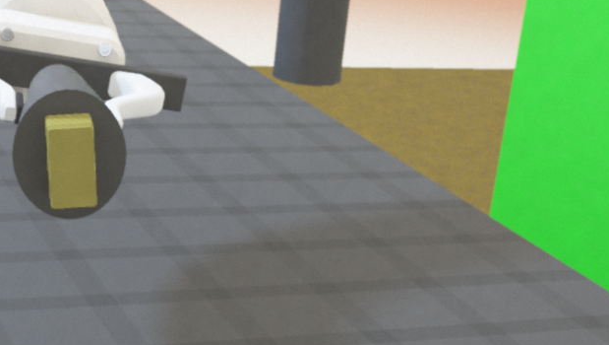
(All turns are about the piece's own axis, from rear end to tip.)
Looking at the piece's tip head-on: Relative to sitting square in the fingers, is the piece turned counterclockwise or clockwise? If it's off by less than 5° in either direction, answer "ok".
counterclockwise
